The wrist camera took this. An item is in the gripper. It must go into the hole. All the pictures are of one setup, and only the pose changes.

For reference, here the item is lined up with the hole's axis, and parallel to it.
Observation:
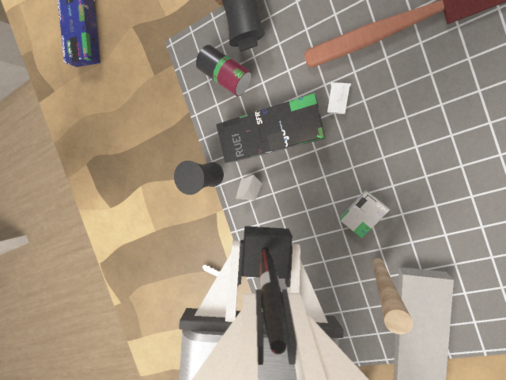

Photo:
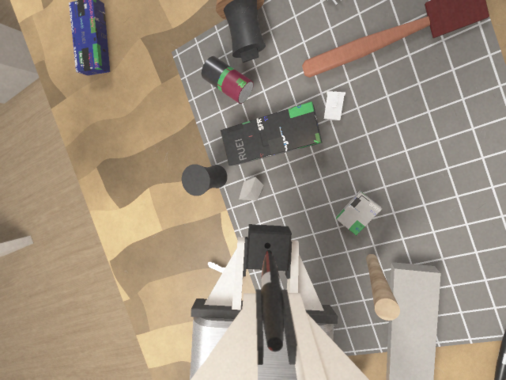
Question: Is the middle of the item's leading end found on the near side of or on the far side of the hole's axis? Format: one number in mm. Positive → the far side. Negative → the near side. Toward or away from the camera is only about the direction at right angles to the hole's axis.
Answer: -2.9
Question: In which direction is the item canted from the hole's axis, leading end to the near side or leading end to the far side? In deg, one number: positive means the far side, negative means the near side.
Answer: 2
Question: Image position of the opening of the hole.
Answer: (267,245)

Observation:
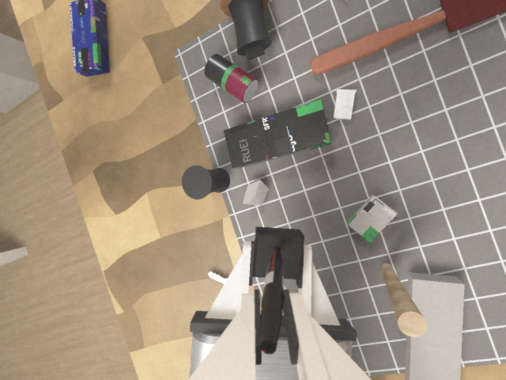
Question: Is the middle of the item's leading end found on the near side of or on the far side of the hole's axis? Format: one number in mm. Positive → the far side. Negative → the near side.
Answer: -0.1
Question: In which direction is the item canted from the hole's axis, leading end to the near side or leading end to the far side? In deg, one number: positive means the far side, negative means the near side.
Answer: -1
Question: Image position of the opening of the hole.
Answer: (277,250)

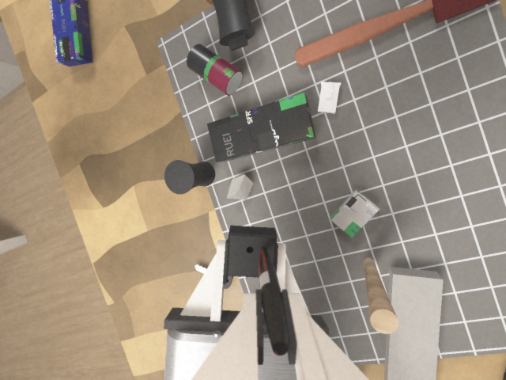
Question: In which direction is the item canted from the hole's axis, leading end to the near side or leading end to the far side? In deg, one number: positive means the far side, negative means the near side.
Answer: -1
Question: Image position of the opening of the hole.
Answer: (249,249)

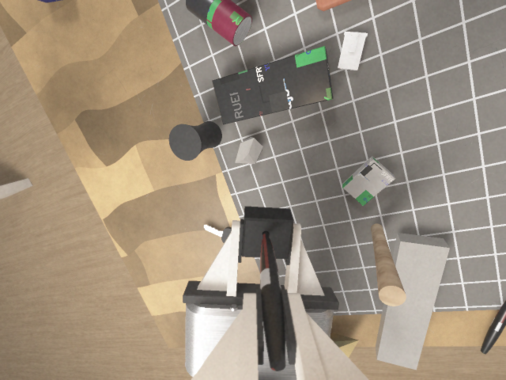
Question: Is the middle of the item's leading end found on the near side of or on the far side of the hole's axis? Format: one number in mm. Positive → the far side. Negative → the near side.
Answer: -0.1
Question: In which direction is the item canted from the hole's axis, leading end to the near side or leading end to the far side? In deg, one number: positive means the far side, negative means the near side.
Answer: 0
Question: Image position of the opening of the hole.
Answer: (265,234)

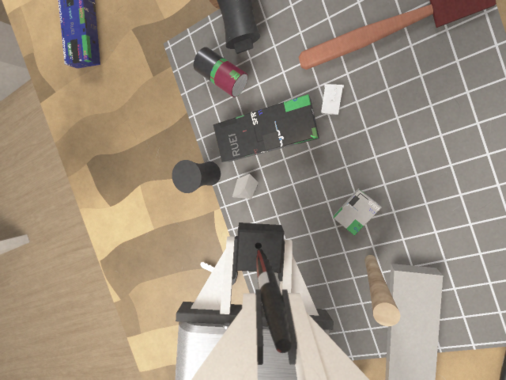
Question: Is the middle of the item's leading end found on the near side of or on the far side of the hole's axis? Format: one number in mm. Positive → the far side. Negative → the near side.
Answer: 0.8
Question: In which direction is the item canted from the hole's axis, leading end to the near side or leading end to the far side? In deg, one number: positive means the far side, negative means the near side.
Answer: 0
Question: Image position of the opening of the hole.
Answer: (258,245)

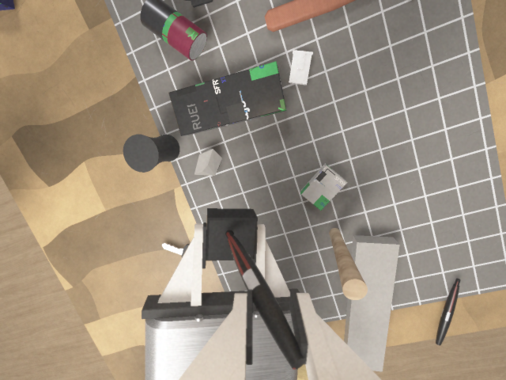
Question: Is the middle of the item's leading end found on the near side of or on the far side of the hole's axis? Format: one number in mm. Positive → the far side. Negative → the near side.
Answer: -1.9
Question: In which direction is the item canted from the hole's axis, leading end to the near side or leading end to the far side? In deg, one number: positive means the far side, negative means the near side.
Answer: -12
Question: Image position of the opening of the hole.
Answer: (230,233)

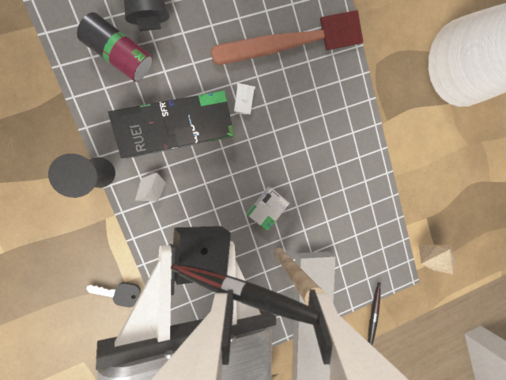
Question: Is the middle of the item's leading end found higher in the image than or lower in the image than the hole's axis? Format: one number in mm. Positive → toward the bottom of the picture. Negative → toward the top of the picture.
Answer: 4.4
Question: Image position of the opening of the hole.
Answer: (204,251)
